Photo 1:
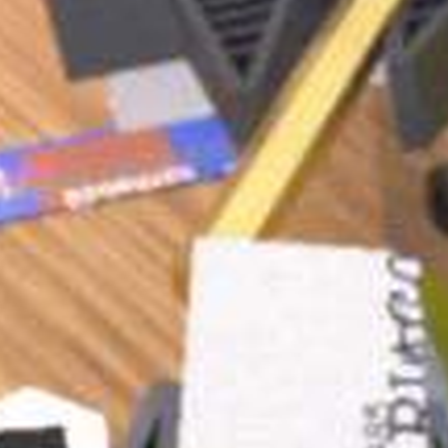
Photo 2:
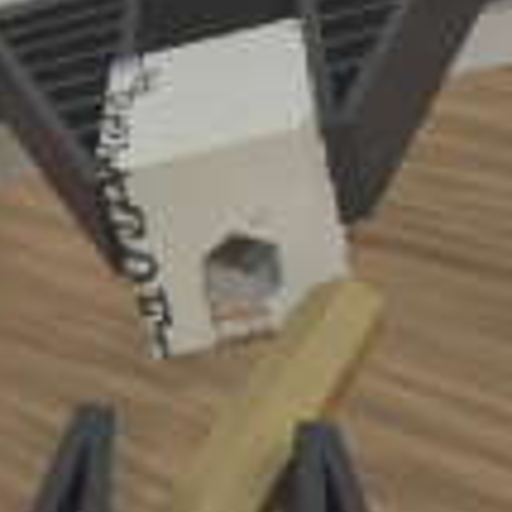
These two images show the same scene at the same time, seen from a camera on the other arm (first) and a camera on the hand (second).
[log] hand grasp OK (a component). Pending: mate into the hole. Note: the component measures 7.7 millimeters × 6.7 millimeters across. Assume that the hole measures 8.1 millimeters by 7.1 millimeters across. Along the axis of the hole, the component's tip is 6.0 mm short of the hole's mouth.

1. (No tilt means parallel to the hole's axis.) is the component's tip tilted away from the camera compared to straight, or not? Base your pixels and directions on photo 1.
no
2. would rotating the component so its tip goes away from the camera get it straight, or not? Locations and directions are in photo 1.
yes
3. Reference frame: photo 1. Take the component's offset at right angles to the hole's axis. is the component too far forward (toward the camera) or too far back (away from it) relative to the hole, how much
too far back, 3 mm
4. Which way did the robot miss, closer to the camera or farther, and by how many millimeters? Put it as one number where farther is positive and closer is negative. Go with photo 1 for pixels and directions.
+3 mm
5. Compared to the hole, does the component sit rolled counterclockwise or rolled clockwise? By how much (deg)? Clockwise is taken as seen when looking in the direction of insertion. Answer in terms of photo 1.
clockwise, 17 deg
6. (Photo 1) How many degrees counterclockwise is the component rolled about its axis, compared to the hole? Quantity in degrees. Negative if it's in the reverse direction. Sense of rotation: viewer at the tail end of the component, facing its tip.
-17
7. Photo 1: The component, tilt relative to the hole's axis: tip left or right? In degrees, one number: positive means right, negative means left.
-22
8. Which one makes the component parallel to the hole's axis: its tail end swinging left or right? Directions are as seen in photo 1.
left
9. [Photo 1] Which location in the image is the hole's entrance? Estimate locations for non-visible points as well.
(287, 327)
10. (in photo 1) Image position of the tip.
(199, 292)
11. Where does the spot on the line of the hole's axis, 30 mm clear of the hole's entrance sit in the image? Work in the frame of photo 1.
(293, 103)
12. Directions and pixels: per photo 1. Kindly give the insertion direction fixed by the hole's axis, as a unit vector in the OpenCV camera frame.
[-0.04, 0.82, -0.58]
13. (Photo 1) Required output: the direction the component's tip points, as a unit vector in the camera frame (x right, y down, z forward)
[-0.41, 0.72, -0.56]
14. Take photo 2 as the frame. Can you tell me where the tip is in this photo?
(347, 310)
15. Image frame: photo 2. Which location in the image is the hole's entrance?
(242, 271)
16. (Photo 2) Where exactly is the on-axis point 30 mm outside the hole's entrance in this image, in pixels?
(247, 423)
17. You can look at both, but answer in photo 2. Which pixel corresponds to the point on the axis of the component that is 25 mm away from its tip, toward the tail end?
(249, 463)
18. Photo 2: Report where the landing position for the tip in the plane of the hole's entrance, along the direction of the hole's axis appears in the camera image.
(342, 283)
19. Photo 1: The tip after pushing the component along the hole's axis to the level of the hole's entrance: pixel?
(195, 341)
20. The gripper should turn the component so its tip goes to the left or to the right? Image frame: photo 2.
So the tip goes to the left.
